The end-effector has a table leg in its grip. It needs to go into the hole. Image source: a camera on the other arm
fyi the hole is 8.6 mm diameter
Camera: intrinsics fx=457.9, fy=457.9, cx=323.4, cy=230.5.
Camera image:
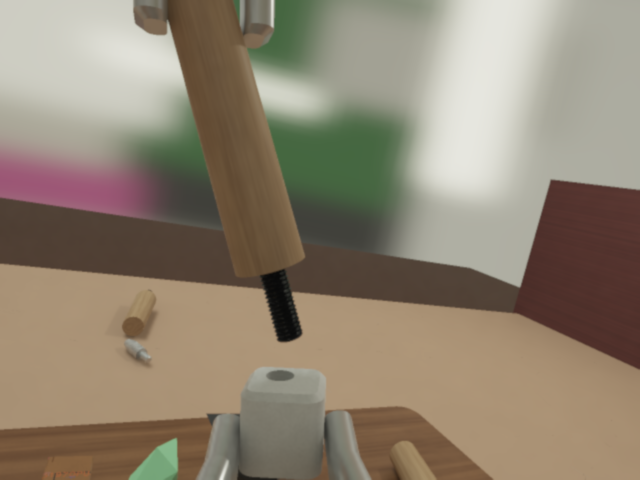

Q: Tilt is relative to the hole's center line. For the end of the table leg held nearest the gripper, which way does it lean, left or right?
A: left
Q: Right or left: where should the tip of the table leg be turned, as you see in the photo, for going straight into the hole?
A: left
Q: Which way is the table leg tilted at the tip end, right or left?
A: Right
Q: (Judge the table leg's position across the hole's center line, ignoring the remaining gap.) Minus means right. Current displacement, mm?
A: -2.6 mm
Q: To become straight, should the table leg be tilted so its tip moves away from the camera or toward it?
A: It should be tilted so its tip moves toward the camera.
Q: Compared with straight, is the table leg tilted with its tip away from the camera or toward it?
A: It's tilted with its tip away from the camera.
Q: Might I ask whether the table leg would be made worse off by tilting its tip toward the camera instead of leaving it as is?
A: No
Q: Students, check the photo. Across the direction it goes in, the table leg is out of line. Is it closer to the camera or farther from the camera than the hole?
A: Closer
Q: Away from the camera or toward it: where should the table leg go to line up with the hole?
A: Away from it
